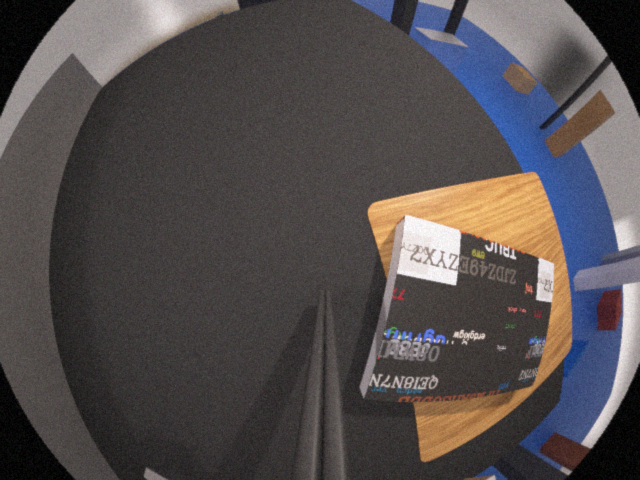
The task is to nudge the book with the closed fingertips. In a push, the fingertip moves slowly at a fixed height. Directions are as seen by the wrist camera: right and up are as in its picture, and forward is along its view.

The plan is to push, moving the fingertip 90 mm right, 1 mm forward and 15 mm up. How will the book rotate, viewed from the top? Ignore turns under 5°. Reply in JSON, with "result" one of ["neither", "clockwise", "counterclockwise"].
{"result": "clockwise"}

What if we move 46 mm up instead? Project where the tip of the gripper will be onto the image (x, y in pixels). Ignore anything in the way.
(325, 224)

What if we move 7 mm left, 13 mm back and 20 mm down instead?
(314, 332)
